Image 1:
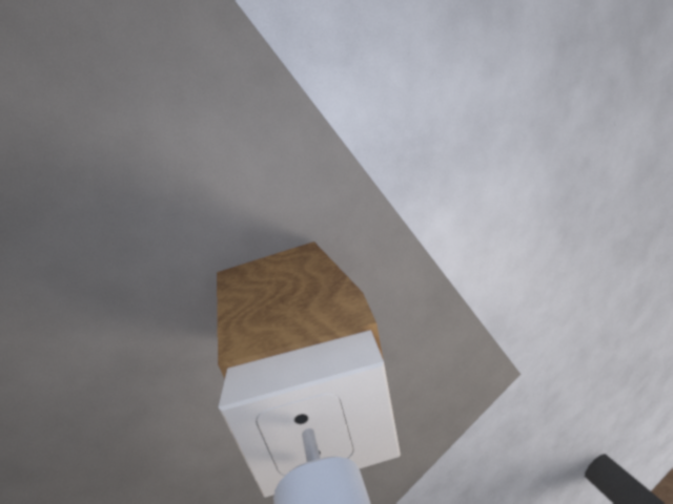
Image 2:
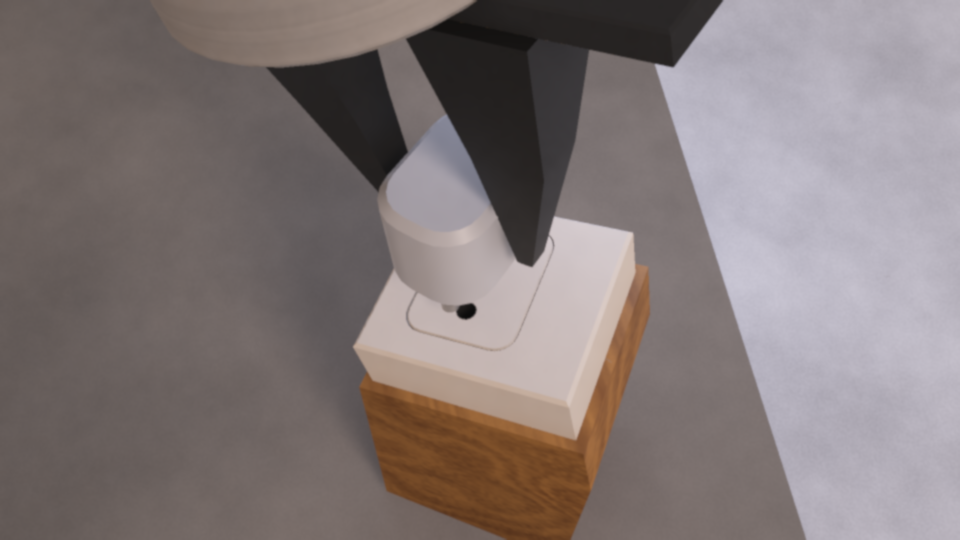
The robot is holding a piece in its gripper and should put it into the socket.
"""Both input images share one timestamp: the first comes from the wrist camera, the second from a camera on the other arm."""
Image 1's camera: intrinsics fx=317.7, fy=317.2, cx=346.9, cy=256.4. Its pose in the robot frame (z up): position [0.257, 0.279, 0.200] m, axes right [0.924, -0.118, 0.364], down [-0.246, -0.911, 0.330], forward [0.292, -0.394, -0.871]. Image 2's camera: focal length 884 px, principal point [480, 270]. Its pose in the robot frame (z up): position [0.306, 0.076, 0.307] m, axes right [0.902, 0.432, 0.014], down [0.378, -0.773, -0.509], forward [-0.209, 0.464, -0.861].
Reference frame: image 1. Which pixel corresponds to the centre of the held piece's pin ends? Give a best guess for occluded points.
[308, 452]
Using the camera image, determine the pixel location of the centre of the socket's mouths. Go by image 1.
[307, 437]
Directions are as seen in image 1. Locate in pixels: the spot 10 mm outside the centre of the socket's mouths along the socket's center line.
[309, 464]
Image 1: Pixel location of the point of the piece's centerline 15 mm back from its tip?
[317, 495]
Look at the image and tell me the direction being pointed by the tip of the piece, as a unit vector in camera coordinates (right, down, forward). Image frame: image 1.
[-0.28, -0.34, 0.90]
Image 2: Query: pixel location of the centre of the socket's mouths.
[480, 279]
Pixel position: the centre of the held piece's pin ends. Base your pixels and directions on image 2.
[472, 277]
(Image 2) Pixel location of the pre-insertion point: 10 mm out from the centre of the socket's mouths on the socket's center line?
[473, 256]
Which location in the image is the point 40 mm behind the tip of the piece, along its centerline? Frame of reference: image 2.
[459, 172]
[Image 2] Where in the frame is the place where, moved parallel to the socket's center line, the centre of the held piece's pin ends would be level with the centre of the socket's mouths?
[475, 286]
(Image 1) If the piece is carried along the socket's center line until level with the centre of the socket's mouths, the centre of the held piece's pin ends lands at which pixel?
[308, 441]
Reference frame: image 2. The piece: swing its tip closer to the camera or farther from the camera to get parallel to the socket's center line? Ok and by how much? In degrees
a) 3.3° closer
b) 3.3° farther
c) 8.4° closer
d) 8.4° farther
a
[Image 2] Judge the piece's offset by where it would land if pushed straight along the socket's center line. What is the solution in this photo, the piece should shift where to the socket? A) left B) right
B
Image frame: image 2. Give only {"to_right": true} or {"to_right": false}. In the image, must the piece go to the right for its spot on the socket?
{"to_right": true}
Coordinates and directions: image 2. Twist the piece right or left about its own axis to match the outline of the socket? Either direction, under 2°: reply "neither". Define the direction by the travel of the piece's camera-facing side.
Right
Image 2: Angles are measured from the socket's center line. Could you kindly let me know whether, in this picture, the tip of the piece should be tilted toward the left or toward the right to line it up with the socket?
The tip should be tilted toward the right.
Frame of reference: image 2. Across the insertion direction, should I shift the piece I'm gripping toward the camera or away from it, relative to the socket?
I should shift it away from the camera.
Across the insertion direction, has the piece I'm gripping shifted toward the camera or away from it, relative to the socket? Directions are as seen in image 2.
It has shifted toward the camera.
